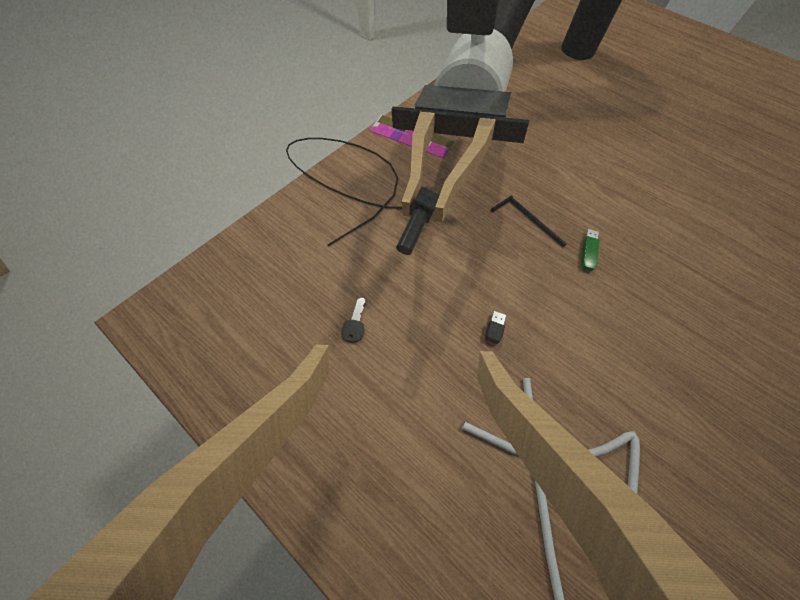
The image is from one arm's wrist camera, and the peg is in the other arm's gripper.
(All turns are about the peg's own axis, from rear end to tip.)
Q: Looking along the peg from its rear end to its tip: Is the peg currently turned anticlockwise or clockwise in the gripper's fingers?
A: anticlockwise
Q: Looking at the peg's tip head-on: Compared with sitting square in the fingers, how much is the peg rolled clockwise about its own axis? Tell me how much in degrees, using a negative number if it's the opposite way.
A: 18
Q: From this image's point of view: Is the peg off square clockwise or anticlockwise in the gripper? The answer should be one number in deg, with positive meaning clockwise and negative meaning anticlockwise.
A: 18
